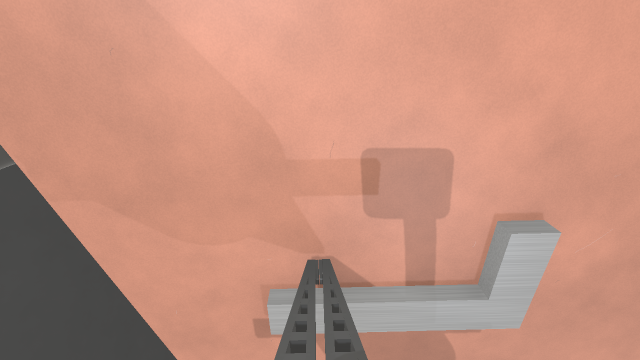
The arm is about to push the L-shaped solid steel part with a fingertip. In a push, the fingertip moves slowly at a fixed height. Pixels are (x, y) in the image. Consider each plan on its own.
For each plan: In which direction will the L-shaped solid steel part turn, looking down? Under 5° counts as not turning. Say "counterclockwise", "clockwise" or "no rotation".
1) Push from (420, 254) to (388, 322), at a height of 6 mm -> counterclockwise
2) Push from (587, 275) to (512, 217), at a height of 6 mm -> counterclockwise
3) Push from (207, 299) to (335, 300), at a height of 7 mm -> no rotation
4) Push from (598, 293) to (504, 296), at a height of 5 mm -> no rotation
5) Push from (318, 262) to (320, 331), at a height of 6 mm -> counterclockwise
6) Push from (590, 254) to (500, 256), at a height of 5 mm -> counterclockwise
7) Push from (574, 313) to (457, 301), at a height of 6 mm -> no rotation
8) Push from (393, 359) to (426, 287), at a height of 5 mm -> no rotation
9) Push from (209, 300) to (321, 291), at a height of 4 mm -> no rotation
